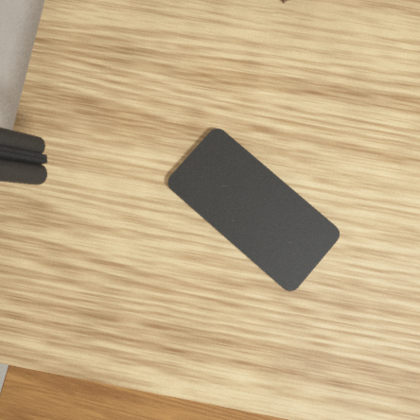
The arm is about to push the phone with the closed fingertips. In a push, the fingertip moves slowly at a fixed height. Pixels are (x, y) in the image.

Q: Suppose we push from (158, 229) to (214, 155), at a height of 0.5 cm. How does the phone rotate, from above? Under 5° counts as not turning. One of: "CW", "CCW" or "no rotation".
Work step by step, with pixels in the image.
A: In the image, it goes mostly up.
The center of mass is at (252, 208).
The push's line passes left of the center of mass.
Pushing up, left of the center of mass, turns it clockwise.
Answer: CW
